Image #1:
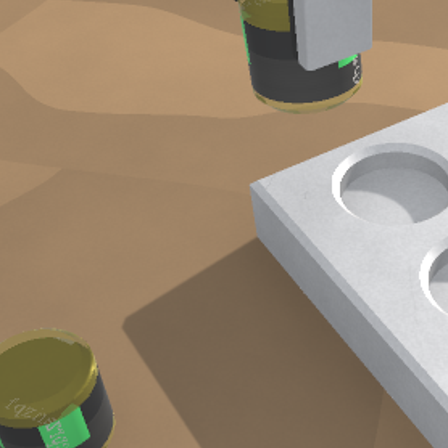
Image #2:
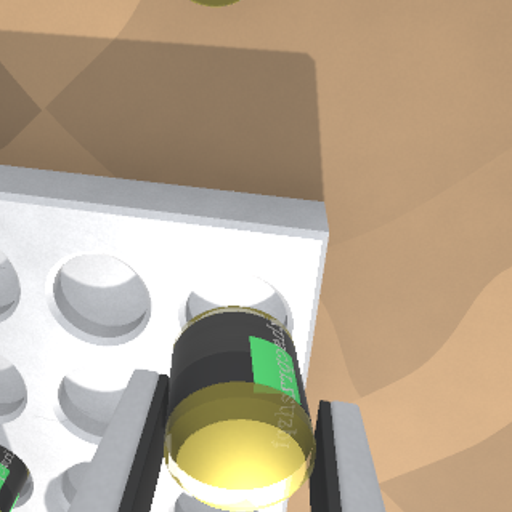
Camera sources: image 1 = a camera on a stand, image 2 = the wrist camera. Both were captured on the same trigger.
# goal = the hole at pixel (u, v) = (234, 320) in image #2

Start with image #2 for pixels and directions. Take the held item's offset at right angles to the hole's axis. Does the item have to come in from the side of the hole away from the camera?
No
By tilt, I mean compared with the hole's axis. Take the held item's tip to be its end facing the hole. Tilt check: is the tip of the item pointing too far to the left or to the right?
left
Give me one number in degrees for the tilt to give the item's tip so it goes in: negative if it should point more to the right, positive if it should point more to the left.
-8°
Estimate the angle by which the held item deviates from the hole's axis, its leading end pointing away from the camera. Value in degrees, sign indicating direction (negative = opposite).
-2
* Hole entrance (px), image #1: (395, 182)
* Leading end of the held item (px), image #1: (308, 91)
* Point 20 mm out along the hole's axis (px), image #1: (393, 117)
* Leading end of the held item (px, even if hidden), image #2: (233, 348)
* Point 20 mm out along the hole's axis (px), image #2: (227, 375)
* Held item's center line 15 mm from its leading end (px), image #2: (237, 414)
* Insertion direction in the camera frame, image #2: [0.17, -0.32, 0.93]
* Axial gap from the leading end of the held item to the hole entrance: 34.8 mm
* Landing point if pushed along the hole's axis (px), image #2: (245, 255)
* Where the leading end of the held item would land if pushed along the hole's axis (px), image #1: (320, 211)
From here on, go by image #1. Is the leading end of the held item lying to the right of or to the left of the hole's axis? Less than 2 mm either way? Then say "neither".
Left
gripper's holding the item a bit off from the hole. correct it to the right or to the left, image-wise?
to the right
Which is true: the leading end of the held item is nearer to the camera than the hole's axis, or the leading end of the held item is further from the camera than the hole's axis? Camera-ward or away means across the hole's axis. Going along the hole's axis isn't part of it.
Nearer
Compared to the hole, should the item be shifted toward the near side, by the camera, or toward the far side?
Toward the far side, 9.0 mm.
